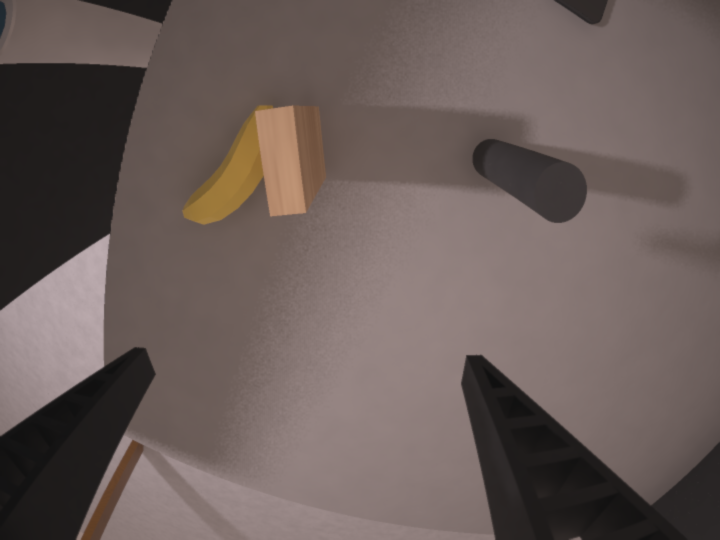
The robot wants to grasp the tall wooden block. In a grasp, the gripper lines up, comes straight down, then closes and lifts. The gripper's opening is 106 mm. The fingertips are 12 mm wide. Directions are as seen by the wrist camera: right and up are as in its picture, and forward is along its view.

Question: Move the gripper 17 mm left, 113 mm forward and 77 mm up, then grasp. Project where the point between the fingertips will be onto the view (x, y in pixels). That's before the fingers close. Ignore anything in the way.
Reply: (299, 197)

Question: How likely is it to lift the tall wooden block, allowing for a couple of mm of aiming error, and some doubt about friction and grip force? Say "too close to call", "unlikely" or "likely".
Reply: likely

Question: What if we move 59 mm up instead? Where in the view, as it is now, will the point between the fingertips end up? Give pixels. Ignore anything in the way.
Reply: (294, 181)

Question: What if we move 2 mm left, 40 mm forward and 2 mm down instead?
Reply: (306, 350)
